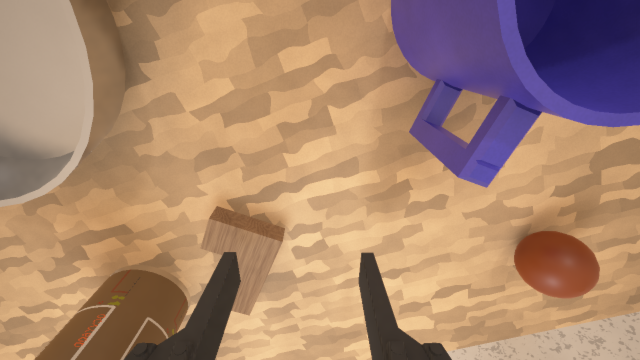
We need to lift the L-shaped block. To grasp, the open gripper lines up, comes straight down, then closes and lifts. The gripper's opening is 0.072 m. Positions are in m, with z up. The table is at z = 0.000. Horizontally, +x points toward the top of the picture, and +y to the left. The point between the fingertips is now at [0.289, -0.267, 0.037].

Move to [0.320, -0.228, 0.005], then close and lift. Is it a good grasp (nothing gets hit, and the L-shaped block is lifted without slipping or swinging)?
No.

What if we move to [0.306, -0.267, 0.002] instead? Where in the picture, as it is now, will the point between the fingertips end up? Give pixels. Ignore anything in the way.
[301, 210]

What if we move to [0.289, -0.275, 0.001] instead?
[313, 230]

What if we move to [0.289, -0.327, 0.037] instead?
[399, 267]

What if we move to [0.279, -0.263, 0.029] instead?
[294, 270]

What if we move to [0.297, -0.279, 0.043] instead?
[319, 264]

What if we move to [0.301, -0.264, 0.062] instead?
[288, 286]

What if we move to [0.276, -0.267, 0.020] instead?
[301, 263]

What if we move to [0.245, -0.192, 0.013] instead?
[202, 288]
